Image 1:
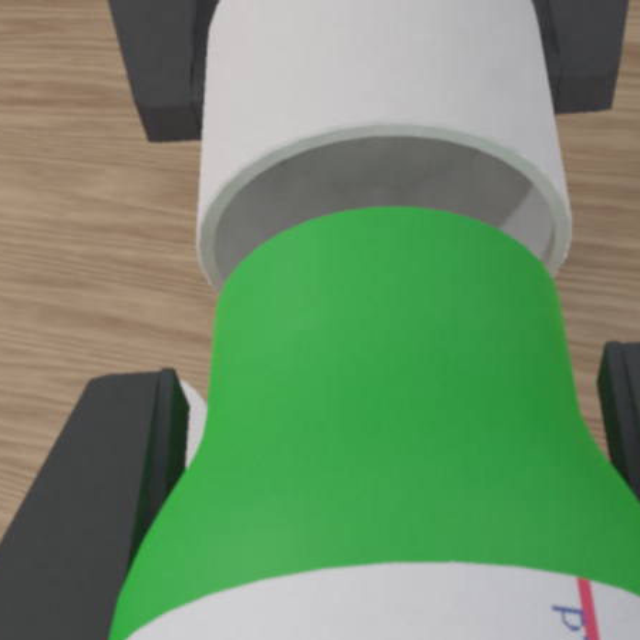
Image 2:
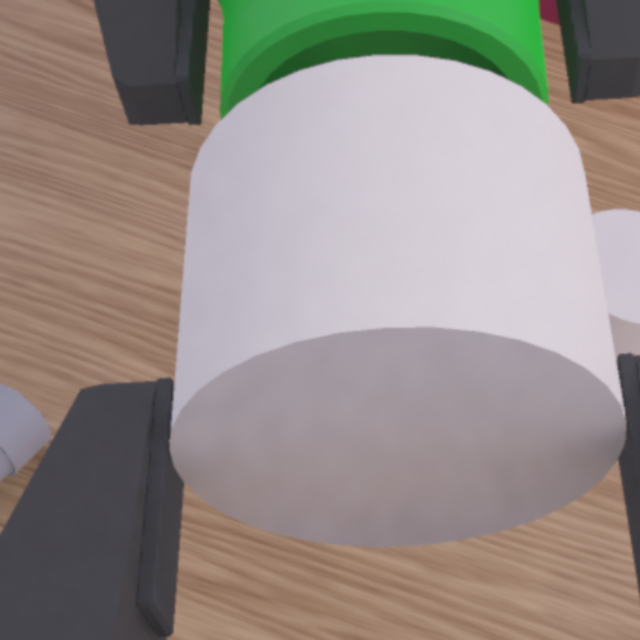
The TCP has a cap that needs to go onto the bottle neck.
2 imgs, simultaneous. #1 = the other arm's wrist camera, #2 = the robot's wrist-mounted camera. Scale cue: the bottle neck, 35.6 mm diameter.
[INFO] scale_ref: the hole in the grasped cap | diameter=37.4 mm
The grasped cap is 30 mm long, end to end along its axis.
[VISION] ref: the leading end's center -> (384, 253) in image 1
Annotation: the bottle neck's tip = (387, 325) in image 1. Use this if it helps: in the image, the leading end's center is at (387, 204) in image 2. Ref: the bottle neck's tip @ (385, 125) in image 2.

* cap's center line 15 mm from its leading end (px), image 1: (378, 151)
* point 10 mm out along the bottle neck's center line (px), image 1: (384, 255)
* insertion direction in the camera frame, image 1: [0.02, 0.79, -0.61]
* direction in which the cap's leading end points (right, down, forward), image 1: [0.04, 0.86, -0.52]
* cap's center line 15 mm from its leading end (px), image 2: (392, 321)
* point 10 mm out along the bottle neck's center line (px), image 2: (388, 202)
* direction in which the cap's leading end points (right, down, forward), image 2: [-0.04, -0.85, 0.53]
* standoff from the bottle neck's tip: 10.3 mm
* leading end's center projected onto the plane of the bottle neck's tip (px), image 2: (384, 125)
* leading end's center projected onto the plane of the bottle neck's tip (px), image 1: (387, 325)
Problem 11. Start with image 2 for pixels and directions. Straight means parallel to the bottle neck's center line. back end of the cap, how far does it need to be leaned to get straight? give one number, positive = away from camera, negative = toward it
+7°
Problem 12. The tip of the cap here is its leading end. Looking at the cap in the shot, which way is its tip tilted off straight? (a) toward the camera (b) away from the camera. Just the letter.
b
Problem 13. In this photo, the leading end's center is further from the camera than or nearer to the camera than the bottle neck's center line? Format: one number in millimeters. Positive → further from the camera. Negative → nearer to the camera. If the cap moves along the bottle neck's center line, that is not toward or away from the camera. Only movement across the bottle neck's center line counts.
0.0
